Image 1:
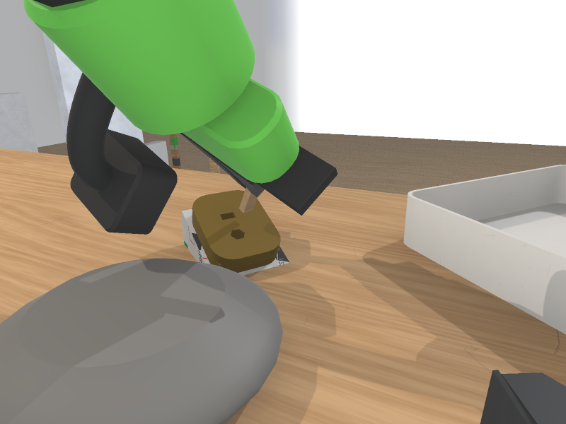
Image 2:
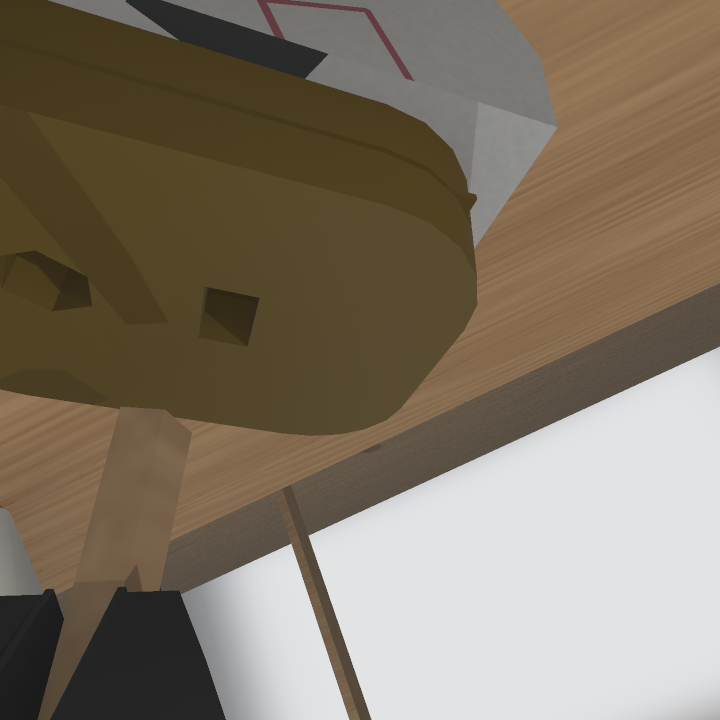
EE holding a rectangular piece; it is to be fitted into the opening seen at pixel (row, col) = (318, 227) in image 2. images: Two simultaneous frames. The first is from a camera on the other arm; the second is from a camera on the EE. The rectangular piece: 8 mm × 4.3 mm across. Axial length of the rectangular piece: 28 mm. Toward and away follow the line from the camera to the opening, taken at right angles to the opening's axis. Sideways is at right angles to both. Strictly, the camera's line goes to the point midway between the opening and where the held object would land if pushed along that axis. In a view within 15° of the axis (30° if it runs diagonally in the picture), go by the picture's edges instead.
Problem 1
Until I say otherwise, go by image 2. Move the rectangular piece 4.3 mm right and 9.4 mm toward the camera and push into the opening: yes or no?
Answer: No. Swing the rectangular piece's tail end 10° toward the camera, pivoting on its tip. Turn it 19° clockwise, as seen from its tail end. Then make that move, and guide it straight in.
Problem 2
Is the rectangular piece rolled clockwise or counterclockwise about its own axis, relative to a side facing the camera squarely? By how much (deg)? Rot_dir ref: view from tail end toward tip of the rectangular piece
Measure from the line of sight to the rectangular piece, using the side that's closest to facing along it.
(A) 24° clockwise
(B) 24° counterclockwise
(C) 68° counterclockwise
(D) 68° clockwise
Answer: B
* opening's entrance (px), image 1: [227, 215]
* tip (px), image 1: [246, 209]
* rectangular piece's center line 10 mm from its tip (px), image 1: [250, 196]
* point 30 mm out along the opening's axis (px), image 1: [232, 177]
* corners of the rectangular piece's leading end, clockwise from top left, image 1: [238, 208], [248, 205], [253, 209], [243, 213]
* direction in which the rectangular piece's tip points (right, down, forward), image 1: [-0.32, 0.75, 0.58]
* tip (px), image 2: [158, 420]
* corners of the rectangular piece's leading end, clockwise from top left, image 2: [120, 406], [164, 409], [192, 432], [152, 430]
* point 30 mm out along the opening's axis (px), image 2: [158, 672]
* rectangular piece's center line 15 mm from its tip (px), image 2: [121, 579]
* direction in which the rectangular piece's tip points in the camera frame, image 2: [0.08, -0.92, 0.39]
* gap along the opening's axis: 7.5 mm
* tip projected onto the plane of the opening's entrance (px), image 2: [173, 357]
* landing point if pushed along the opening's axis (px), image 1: [244, 218]
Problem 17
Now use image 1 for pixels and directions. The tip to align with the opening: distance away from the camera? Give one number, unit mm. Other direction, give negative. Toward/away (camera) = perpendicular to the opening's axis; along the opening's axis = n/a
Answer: 0.2
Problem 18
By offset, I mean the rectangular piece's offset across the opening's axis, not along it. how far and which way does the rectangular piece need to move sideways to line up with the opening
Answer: 10.4 mm left
